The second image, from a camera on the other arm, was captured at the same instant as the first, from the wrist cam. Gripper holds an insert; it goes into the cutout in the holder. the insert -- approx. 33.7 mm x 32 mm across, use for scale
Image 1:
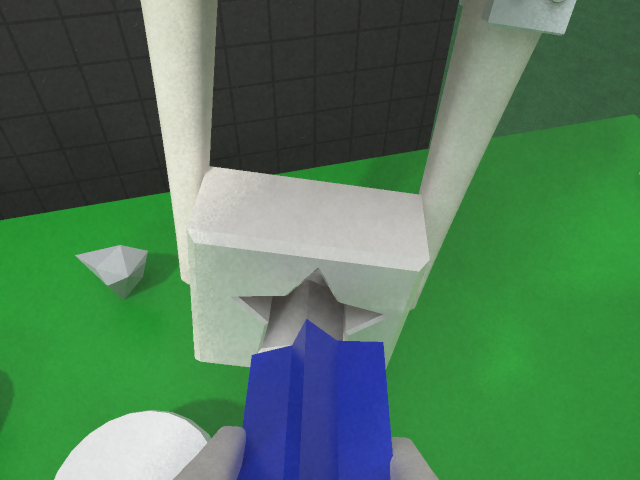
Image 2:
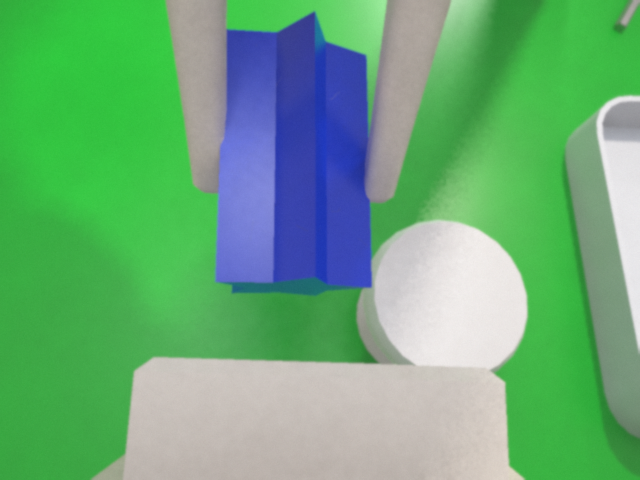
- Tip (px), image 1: [320, 360]
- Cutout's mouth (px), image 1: [308, 322]
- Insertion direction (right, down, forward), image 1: [0.05, -0.70, 0.71]
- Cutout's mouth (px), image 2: [305, 361]

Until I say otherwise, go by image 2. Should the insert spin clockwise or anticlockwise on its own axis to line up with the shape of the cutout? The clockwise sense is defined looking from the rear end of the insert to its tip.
Clockwise
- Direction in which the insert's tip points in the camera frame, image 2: [0.00, 0.98, -0.21]
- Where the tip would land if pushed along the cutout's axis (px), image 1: [323, 312]
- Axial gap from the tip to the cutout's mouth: 15.5 mm
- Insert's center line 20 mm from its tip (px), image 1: [319, 434]

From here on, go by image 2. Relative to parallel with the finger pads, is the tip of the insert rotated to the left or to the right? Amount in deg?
2° right
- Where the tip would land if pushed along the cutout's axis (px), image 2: [287, 361]
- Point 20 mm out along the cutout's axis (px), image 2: [308, 271]
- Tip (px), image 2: [290, 287]
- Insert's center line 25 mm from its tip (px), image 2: [291, 177]

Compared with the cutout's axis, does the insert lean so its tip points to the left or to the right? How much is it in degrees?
2° right

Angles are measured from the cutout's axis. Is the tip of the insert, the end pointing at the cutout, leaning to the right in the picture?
Yes
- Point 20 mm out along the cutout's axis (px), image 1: [302, 384]
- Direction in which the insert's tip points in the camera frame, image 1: [0.02, -0.69, 0.72]

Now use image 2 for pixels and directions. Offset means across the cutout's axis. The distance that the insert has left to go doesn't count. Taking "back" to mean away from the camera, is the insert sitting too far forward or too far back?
too far forward

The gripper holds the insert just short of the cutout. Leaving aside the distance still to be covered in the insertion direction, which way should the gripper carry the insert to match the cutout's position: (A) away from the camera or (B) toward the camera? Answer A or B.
A

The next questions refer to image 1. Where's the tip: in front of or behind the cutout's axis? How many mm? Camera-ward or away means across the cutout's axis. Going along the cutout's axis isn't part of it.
4.8 mm in front

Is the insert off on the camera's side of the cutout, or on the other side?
the camera's side
